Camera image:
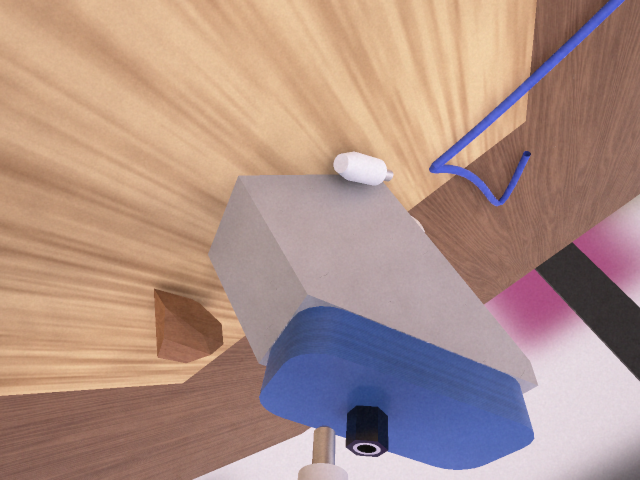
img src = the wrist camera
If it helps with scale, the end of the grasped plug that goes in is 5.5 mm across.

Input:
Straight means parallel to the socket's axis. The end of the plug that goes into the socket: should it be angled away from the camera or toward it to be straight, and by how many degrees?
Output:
Toward the camera, 6°

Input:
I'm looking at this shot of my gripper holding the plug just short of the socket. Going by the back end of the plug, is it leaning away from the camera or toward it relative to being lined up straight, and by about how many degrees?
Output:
Toward the camera, 6°

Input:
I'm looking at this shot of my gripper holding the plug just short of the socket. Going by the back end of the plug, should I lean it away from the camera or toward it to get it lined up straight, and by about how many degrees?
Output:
Away from the camera, 6°

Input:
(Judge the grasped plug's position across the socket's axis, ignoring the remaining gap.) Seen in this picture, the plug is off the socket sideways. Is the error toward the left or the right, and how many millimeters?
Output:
Toward the left, 12 mm

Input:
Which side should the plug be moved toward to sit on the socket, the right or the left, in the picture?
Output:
right

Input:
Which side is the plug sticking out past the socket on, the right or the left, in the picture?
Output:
left

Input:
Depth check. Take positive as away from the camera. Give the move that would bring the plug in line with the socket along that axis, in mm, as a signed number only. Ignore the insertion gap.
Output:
+22

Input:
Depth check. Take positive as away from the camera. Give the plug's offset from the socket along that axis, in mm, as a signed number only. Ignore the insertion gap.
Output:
-22

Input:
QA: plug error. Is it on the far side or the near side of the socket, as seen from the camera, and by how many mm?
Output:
Near side, 22 mm

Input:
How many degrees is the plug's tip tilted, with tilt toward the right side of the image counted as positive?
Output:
-4°

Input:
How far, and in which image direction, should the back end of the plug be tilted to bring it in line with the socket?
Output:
4° to the left

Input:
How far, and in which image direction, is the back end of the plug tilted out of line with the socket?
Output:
4° to the right
